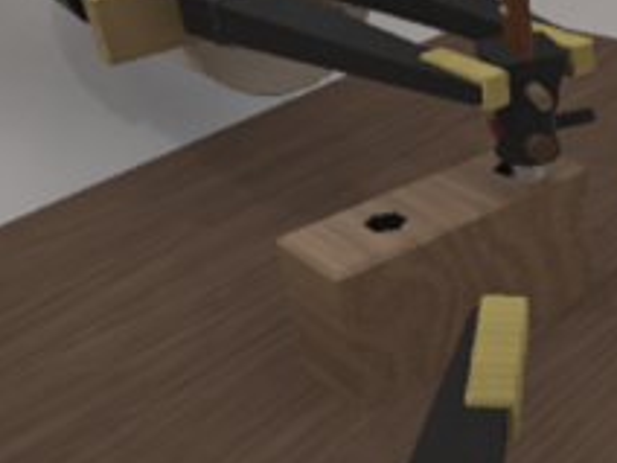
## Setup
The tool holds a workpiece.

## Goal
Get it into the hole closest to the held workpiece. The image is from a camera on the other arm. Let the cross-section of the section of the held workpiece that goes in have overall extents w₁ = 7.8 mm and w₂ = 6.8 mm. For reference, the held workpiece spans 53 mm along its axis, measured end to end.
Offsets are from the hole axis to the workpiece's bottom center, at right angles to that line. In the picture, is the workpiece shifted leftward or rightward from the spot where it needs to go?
It's shifted rightward.
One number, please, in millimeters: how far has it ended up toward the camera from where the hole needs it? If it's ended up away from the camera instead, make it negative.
+5.2 mm
